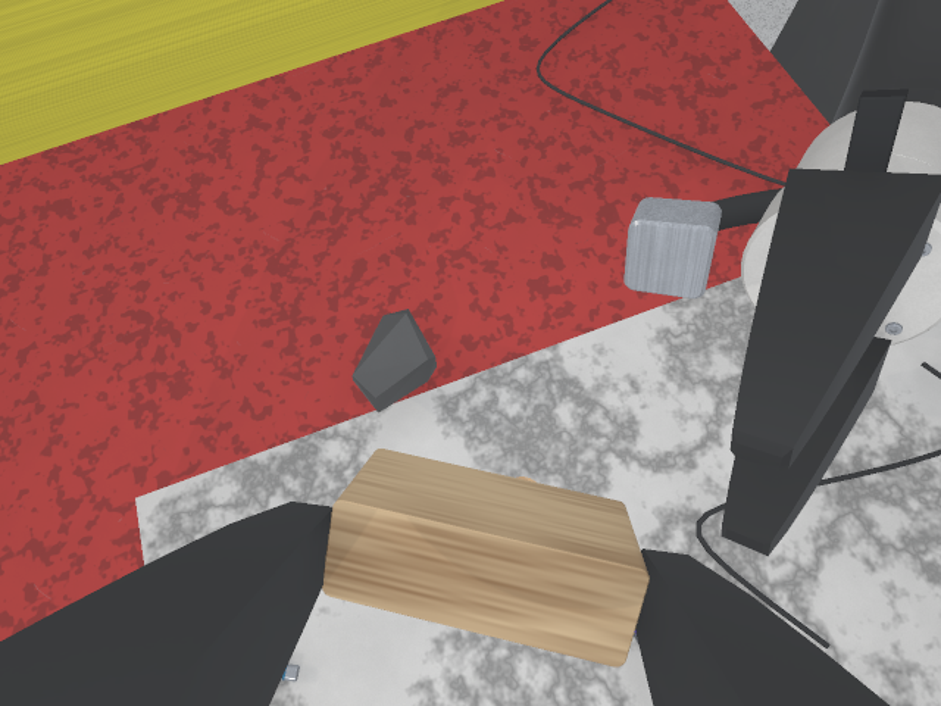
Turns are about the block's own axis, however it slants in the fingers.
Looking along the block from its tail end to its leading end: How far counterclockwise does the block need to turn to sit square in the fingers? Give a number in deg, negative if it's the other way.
+4

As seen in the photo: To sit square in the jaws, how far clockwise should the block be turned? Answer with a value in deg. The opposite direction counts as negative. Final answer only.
-4

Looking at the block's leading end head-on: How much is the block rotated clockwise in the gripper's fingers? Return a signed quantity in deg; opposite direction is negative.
-4

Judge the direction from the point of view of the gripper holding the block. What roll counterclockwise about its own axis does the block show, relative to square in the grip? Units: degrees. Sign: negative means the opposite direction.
-4

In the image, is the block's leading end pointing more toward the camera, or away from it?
away
